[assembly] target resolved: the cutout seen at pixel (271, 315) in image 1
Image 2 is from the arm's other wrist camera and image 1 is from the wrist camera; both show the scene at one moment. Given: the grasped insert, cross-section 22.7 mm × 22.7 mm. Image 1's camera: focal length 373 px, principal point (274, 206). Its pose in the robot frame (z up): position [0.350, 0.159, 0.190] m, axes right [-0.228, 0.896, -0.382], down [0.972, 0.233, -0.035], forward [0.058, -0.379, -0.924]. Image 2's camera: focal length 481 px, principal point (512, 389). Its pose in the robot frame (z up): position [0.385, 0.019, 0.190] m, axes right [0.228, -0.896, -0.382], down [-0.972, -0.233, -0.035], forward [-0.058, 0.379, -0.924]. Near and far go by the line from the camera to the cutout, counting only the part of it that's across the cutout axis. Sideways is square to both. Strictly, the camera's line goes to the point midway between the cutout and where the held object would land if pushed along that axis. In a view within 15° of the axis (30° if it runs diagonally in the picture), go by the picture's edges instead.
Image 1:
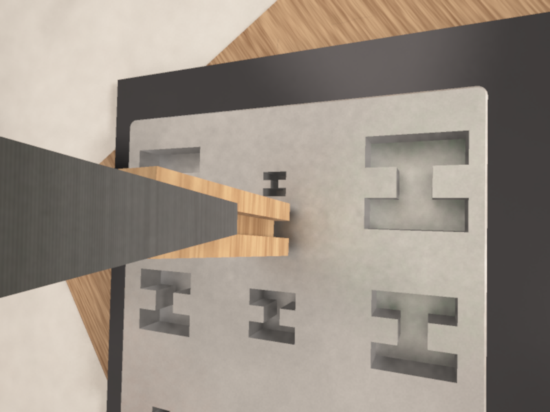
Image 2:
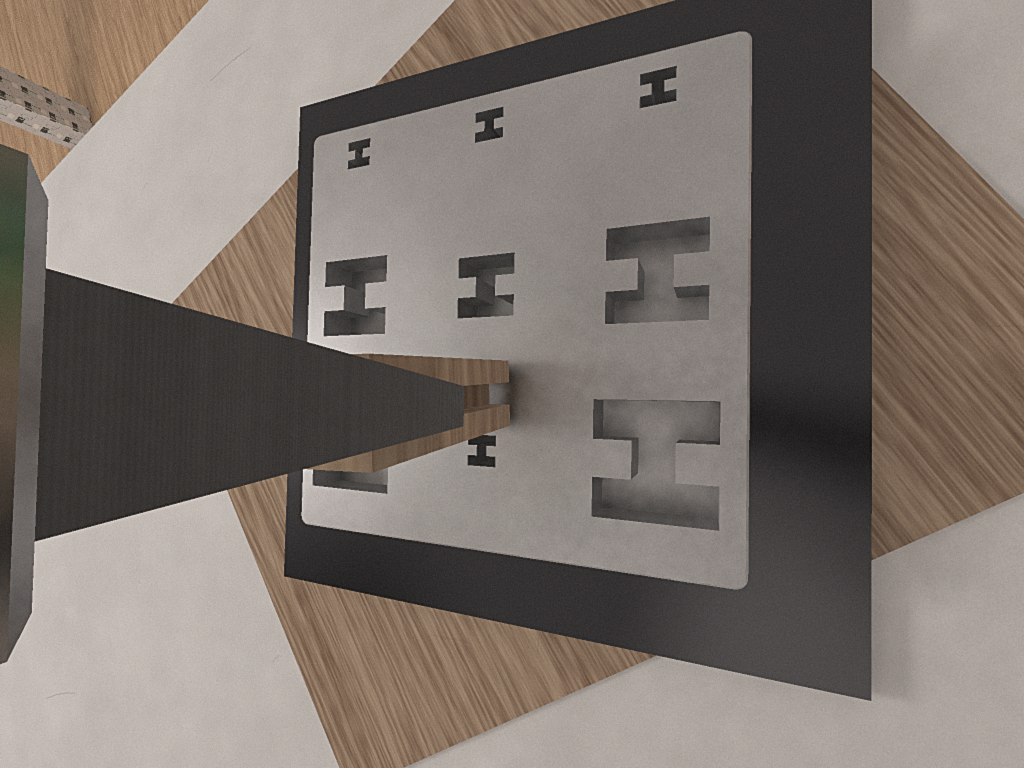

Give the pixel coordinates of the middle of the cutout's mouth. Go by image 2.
(485, 286)
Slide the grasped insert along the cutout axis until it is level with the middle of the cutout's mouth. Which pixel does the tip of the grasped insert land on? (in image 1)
(270, 228)
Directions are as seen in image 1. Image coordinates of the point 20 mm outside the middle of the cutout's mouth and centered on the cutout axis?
(252, 327)
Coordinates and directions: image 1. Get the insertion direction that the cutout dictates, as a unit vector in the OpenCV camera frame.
[0.38, 0.03, 0.92]
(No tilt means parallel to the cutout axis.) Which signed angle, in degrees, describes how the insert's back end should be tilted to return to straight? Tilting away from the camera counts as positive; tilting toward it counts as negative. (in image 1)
-2°
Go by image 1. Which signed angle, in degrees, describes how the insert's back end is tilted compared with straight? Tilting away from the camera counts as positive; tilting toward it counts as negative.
+2°
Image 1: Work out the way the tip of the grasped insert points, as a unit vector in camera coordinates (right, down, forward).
[0.44, 0.11, 0.89]
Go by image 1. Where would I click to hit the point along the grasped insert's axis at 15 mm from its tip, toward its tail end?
(249, 227)
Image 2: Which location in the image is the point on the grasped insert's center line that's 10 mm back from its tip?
(467, 394)
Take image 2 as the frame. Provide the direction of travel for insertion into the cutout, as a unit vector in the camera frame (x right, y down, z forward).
[0.38, 0.03, 0.92]
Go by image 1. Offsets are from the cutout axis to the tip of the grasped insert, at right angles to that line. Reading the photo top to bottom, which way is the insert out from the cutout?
Toward the top
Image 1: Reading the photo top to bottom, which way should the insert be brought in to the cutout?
Toward the bottom
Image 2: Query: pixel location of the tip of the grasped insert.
(479, 393)
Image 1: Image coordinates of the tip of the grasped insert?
(265, 229)
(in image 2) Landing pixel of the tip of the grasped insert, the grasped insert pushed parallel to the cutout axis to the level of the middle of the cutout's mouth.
(486, 393)
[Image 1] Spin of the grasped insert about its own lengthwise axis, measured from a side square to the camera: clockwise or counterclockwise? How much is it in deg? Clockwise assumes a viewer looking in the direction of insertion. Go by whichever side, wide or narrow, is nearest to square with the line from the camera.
5° counterclockwise
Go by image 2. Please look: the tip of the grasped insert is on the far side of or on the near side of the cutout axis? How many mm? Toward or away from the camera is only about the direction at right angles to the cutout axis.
13 mm to the near side
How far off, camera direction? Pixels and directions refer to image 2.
13 mm too close to the camera.
